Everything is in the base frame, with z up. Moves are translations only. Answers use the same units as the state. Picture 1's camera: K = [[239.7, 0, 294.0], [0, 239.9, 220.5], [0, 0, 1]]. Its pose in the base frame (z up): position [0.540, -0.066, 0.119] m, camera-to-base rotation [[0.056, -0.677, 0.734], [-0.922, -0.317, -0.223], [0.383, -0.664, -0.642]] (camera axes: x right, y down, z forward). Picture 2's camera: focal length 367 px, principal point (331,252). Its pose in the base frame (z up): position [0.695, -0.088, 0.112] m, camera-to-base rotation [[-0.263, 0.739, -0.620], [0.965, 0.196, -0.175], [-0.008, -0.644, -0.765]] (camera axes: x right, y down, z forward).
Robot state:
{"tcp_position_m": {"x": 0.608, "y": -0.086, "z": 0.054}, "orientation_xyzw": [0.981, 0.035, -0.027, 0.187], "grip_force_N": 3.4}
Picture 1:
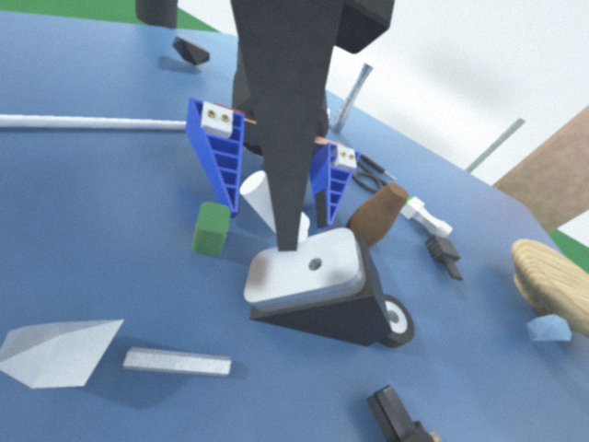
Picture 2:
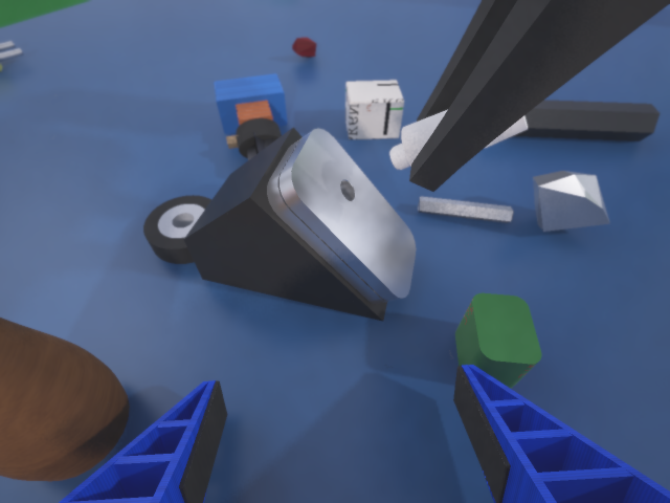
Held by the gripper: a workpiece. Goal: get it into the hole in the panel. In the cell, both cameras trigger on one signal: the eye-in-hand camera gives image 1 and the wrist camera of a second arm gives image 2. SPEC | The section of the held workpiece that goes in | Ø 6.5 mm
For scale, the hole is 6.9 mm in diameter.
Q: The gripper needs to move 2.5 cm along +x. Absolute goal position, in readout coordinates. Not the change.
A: {"x": 0.633, "y": -0.086, "z": 0.054}
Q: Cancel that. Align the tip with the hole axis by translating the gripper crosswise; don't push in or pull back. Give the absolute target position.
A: {"x": 0.608, "y": -0.085, "z": 0.052}
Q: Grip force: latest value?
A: 3.4 N
